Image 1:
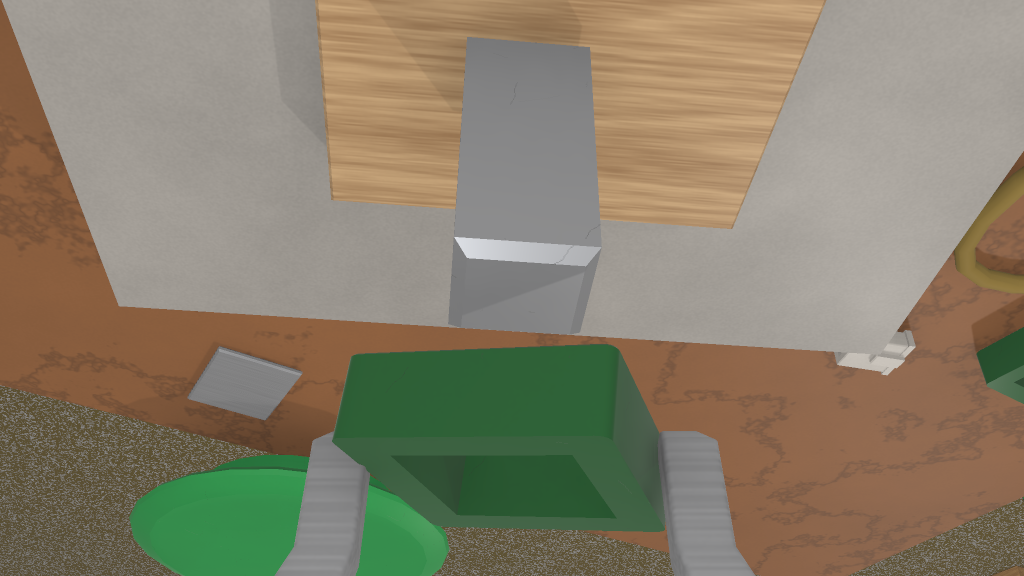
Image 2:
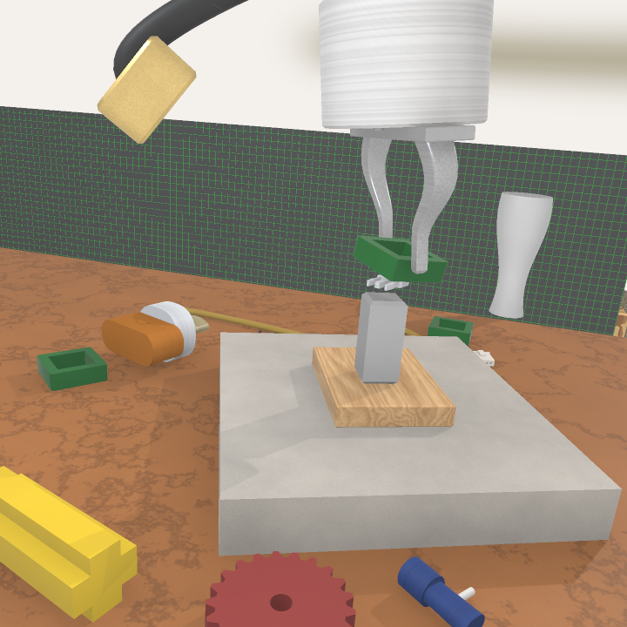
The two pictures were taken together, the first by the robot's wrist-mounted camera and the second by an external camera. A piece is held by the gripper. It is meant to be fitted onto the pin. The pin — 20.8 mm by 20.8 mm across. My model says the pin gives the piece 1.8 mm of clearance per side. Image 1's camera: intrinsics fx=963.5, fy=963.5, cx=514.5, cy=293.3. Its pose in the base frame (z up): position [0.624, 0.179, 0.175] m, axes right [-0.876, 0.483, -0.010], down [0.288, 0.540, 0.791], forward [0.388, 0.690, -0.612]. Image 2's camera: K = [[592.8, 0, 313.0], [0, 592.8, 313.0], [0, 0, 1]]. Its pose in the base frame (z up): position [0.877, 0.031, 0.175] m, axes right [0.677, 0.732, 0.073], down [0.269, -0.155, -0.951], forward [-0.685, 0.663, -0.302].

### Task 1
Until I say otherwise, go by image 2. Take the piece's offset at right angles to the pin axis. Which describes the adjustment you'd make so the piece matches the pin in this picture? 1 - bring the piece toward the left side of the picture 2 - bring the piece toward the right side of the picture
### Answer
1
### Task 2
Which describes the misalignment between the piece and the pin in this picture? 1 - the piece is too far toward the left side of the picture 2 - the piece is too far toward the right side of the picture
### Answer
2
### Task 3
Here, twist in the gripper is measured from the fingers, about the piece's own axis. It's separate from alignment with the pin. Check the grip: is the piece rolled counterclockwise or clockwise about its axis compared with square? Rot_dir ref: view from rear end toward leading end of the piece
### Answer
counterclockwise
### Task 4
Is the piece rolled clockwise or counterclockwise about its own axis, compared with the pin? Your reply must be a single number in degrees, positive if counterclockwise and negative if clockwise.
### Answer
22.9
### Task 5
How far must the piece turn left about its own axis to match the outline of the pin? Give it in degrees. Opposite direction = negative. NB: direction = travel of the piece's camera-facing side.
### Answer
22.9
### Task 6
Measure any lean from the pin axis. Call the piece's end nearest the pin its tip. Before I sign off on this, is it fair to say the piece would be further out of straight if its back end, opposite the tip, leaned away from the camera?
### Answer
No
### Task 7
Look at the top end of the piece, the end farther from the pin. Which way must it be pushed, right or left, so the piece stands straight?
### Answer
Left
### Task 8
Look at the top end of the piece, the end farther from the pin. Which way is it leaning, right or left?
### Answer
Right
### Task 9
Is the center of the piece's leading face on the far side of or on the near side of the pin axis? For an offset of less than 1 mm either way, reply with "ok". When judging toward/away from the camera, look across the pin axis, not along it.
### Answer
far side
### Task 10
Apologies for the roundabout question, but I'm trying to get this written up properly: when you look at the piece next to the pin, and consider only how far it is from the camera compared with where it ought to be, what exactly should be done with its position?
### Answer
Move it closer to the camera
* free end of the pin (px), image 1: (520, 298)
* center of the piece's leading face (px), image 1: (518, 406)
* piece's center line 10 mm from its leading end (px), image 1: (510, 474)
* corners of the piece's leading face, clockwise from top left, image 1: (346, 352), (616, 341), (670, 453), (446, 454)
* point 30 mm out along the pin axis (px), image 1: (519, 484)
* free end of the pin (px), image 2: (384, 296)
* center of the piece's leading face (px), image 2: (396, 269)
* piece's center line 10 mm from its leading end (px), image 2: (401, 252)
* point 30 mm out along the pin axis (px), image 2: (390, 242)
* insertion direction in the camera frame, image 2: [-0.07, 0.95, 0.30]
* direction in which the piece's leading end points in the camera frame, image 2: [-0.23, 0.90, 0.36]
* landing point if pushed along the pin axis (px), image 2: (393, 296)
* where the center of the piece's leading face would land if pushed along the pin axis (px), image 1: (519, 318)
